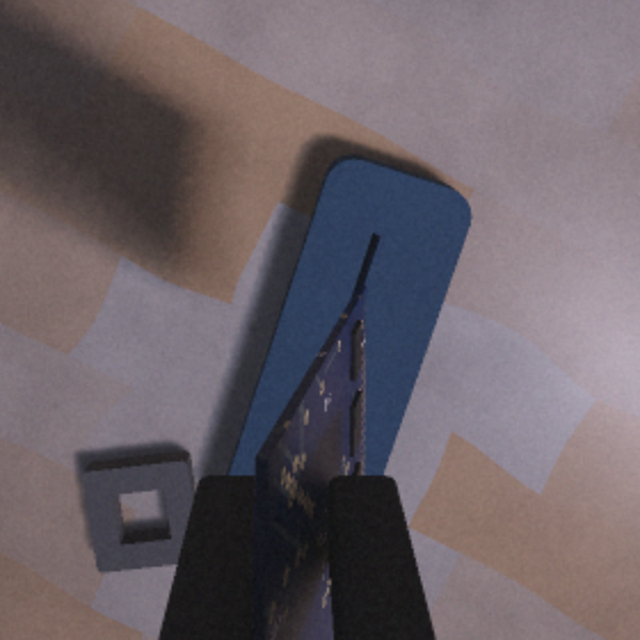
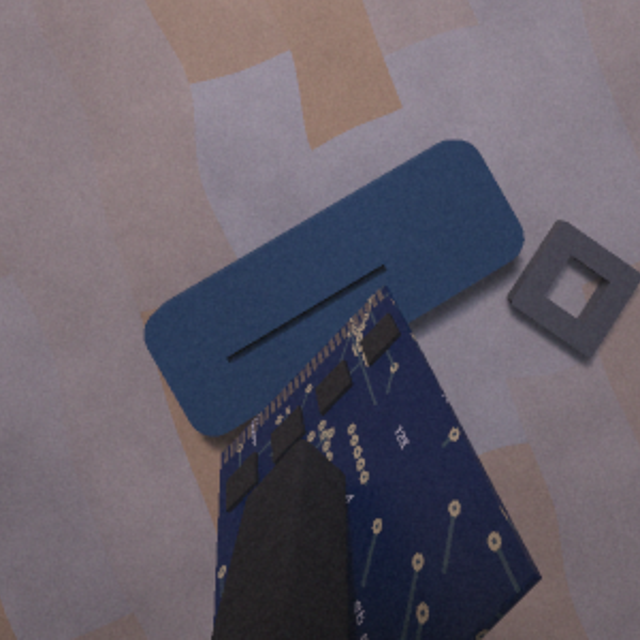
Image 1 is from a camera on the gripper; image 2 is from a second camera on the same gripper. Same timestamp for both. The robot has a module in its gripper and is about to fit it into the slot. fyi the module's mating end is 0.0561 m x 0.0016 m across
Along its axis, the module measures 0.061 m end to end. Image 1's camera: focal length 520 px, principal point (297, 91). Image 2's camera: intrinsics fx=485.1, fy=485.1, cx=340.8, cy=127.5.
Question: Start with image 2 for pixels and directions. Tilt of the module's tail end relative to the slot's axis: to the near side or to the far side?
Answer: Far side
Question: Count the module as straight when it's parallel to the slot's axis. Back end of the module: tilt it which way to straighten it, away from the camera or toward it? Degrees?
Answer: Toward the camera, 15°
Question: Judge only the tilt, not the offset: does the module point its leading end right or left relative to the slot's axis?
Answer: Left
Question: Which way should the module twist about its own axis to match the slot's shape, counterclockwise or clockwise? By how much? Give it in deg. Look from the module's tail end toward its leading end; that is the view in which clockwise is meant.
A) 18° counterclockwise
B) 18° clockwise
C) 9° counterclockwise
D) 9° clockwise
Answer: B
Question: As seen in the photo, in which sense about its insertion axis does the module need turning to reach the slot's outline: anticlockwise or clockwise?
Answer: clockwise
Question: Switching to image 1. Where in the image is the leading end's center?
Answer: (361, 415)
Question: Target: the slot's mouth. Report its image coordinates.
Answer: (346, 324)
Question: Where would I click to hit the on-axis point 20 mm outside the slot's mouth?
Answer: (352, 364)
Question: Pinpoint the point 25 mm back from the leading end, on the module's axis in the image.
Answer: (334, 494)
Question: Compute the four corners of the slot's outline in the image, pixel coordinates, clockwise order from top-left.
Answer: (372, 233), (380, 235), (320, 414), (312, 411)
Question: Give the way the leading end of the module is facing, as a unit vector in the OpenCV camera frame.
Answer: [0.30, 0.04, 0.95]
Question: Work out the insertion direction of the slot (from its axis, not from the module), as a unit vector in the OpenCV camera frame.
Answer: [0.02, -0.05, 1.00]
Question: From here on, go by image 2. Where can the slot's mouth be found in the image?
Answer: (307, 313)
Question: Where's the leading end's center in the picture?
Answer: (304, 370)
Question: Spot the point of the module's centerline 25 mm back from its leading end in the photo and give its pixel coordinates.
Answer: (320, 466)
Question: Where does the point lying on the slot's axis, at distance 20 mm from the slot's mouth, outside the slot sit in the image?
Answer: (306, 339)
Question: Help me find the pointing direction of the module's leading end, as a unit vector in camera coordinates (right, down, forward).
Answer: [-0.20, -0.24, 0.95]
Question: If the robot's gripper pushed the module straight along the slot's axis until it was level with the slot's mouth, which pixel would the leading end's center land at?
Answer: (307, 312)
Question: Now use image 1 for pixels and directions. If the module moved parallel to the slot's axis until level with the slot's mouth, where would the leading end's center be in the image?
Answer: (347, 325)
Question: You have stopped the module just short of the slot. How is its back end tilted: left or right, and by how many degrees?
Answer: Left, 16°
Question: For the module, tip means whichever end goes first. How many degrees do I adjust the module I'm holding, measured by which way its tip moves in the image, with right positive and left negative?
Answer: -16°
